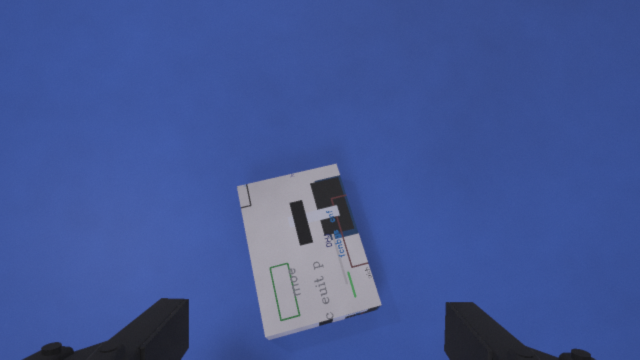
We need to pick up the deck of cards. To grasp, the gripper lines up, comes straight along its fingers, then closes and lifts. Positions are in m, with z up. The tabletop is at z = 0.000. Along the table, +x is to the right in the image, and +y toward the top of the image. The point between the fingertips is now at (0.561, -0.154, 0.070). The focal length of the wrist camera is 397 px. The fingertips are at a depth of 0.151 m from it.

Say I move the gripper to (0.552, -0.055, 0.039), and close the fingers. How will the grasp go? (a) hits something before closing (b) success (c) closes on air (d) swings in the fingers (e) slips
c
